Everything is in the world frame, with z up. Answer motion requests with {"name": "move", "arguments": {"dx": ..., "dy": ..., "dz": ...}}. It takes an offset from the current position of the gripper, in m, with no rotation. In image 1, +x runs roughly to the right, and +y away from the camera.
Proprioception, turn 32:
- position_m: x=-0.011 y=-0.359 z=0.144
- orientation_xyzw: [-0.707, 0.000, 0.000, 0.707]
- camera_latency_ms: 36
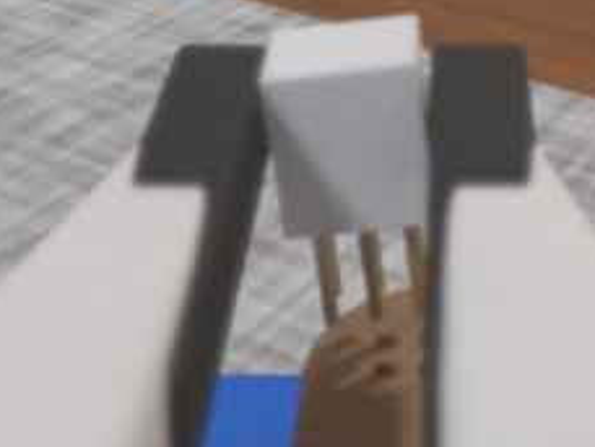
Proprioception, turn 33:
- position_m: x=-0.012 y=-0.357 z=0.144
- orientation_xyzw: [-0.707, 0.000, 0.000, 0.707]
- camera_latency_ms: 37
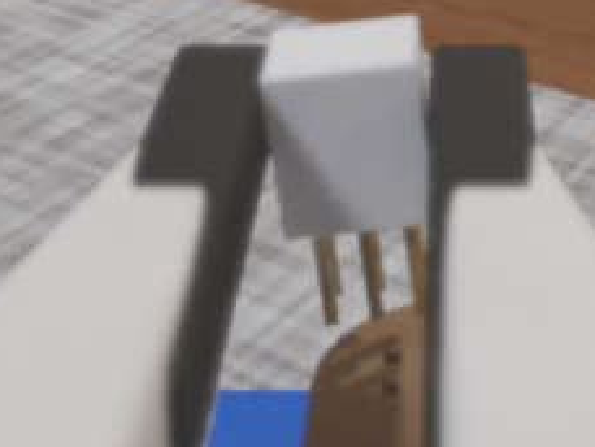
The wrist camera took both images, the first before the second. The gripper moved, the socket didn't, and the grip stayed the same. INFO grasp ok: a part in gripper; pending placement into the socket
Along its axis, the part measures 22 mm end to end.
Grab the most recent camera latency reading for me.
37 ms
